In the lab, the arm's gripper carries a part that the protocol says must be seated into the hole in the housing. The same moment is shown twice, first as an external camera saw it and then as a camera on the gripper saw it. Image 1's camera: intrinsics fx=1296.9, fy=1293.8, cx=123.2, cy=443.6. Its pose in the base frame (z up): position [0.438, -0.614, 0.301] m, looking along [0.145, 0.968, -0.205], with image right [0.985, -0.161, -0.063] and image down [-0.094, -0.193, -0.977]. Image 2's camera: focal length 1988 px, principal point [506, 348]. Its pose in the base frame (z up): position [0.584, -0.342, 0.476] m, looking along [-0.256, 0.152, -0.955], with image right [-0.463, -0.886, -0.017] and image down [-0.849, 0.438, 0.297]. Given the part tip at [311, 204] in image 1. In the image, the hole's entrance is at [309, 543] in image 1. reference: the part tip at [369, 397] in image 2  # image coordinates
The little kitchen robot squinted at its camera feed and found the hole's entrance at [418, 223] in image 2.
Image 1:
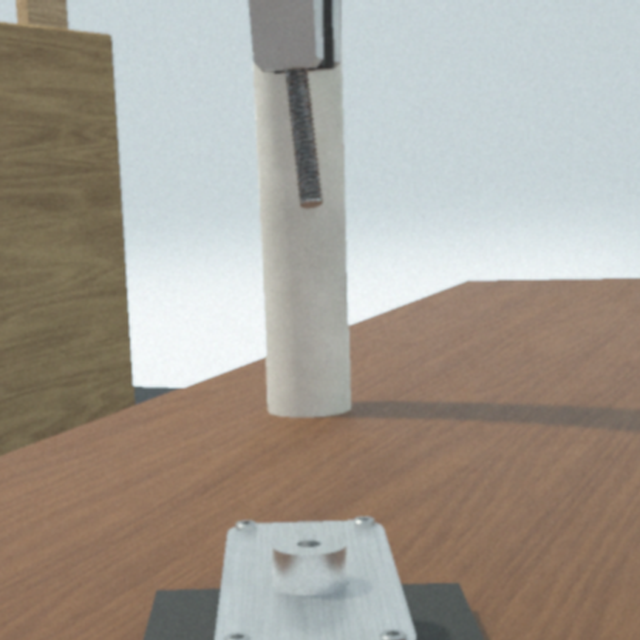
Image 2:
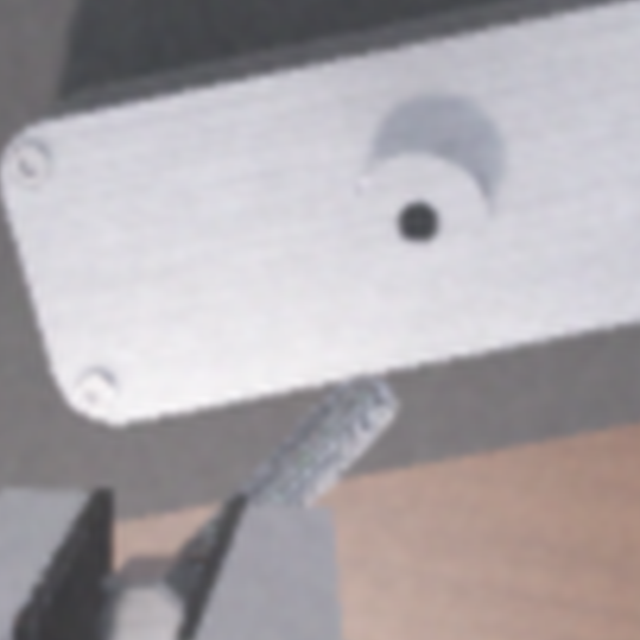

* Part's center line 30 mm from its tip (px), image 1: [298, 91]
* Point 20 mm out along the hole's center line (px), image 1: [306, 470]
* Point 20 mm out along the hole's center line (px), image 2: [409, 258]
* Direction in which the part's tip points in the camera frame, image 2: [0.35, -0.41, 0.84]
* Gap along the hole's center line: 0.0880 m
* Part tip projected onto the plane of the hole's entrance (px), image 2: [421, 197]
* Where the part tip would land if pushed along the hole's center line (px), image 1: [322, 544]
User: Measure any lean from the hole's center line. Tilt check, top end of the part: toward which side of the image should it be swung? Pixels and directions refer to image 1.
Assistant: Right
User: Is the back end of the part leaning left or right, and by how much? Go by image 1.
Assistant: Left, 4°
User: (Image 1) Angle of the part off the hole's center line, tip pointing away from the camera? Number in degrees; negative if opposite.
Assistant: -21
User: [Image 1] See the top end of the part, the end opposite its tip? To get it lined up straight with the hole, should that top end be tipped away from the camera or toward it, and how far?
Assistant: Toward the camera, 21 degrees.
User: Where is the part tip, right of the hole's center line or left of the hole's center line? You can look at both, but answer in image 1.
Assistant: Right
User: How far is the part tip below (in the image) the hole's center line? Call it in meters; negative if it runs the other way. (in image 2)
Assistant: -0.0037
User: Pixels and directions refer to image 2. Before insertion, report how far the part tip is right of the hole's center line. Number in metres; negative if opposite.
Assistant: 0.0004
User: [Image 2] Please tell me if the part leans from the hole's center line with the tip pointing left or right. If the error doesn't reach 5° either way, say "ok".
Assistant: Right
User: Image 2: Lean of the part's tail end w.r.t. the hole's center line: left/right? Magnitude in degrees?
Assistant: Left, 19°
